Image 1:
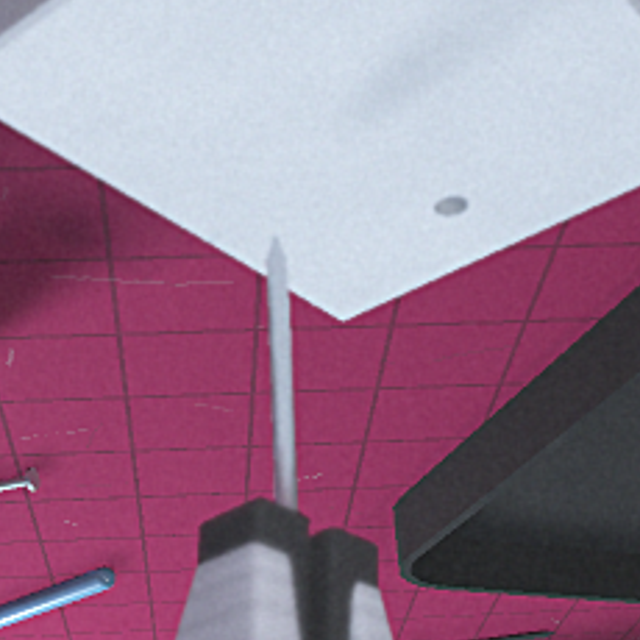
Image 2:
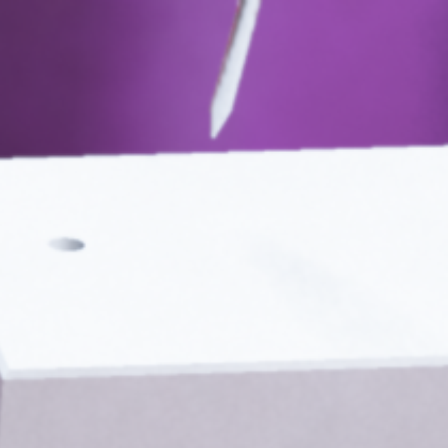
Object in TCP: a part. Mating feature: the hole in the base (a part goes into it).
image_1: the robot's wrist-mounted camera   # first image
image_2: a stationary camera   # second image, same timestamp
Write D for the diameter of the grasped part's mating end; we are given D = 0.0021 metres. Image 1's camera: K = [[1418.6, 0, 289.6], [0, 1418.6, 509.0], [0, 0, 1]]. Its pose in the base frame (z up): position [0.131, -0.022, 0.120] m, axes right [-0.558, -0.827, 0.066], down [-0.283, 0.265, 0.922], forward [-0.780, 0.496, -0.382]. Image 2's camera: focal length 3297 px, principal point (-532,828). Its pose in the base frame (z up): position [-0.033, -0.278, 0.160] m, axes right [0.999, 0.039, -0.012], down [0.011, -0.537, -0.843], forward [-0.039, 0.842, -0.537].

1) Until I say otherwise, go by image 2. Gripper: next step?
Swing the part's rear end 8 degrees left, pivoting on its leading end. Move the part 13.2 mm left and 15.2 mm toward the camera. Then push it straight in.
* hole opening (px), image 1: (451,206)
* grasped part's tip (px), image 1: (275,236)
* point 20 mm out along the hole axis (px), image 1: (473,371)
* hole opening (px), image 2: (66,244)
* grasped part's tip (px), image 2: (212,137)
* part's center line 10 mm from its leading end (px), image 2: (238,43)
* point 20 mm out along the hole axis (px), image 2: (84,48)
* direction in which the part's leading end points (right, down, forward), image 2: [-0.12, 0.80, 0.58]
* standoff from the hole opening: 6.3 mm
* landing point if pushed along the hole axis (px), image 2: (206,196)
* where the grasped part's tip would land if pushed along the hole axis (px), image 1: (271,184)
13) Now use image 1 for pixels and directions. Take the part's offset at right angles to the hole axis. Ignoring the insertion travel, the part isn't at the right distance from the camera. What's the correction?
Move it farther from the camera.
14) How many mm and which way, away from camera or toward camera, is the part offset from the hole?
7.8 mm toward the camera.
